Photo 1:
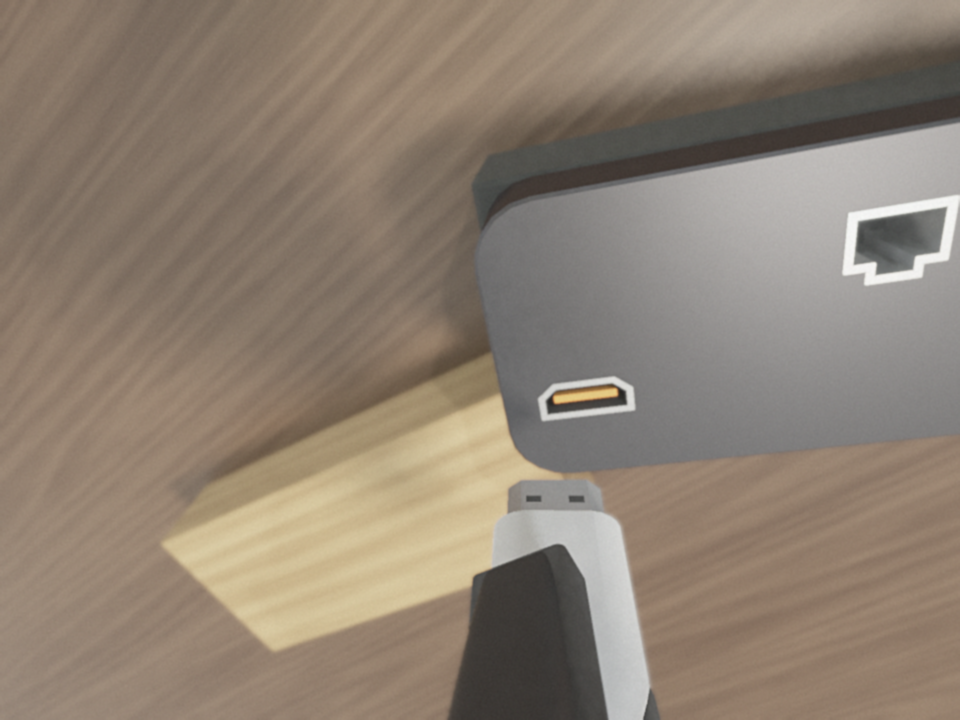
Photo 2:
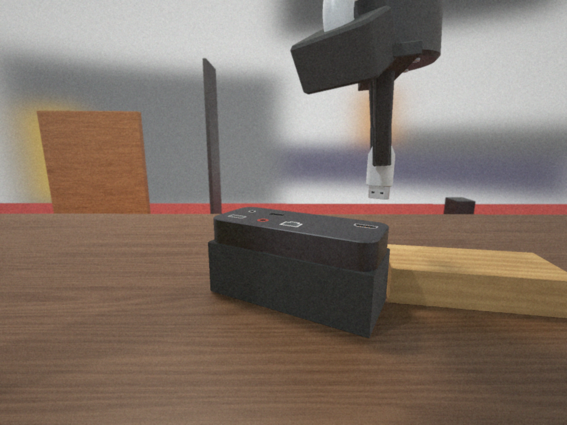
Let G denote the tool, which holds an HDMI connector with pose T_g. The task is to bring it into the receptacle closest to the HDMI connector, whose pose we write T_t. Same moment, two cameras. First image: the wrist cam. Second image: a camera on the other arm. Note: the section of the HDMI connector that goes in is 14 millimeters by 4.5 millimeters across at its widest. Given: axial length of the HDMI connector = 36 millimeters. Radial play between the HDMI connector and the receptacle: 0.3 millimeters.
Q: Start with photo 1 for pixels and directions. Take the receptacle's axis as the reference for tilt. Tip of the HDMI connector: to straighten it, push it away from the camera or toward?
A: Away
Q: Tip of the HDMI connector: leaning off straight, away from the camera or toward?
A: Toward
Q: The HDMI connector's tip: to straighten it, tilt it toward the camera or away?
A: Away, by 3.6°.
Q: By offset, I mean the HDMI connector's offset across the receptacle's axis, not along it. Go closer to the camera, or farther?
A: Closer.
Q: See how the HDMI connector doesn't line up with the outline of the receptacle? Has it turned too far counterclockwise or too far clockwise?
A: clockwise
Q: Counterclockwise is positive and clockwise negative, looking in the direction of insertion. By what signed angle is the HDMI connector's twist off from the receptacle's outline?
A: -8.1°
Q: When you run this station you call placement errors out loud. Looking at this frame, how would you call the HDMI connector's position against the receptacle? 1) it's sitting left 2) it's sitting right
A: 1
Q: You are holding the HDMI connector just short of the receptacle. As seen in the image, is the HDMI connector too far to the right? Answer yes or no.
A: No
